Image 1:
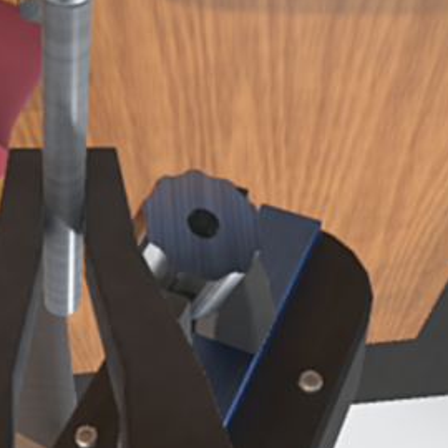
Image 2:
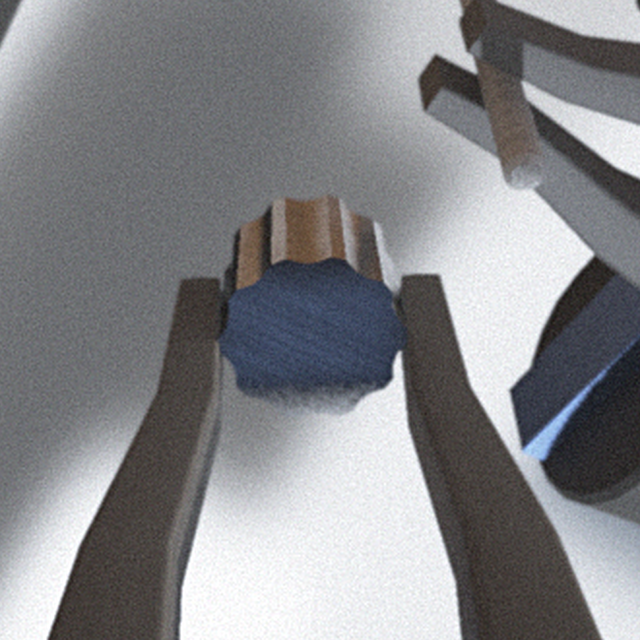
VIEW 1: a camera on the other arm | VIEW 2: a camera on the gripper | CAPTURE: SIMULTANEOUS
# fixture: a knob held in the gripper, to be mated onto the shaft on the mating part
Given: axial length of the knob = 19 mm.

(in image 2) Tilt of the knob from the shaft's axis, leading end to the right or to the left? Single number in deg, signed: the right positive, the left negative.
-2
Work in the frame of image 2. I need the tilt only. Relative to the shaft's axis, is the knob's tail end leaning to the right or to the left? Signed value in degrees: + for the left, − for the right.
-2
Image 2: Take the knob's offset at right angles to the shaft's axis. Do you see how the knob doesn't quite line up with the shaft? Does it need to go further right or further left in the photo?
It needs to go further right.
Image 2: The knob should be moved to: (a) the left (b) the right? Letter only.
b
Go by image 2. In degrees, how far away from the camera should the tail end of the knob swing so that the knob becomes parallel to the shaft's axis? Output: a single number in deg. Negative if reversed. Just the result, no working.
14
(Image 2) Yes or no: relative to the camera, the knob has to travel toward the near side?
Yes
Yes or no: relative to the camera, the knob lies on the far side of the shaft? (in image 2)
Yes
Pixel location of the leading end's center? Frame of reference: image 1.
(203, 223)
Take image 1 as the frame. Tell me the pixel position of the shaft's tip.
(62, 303)
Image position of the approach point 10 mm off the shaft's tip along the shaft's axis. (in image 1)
(61, 334)
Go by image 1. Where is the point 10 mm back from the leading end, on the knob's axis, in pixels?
(185, 249)
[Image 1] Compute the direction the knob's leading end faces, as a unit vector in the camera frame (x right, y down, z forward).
[0.19, -0.53, -0.82]
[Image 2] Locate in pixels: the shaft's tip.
(526, 176)
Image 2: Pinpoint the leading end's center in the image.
(309, 272)
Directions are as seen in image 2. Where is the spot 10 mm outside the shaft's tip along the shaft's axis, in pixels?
(539, 223)
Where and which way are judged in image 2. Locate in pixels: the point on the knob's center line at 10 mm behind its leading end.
(311, 307)
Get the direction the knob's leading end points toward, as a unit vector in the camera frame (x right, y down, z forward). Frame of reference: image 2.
[-0.04, -0.47, 0.88]
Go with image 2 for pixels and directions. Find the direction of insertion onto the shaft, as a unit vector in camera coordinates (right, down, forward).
[-0.04, -0.67, 0.74]
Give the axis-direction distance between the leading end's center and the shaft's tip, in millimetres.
2.8
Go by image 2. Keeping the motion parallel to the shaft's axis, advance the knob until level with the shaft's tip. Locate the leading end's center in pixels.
(309, 259)
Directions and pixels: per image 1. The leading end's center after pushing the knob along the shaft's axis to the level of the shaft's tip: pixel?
(205, 213)
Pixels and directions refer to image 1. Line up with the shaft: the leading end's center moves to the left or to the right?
Left
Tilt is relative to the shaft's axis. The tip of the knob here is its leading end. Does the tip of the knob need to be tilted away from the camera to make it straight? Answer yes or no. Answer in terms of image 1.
yes
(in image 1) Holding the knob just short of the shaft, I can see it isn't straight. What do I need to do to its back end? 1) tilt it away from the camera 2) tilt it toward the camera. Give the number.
2
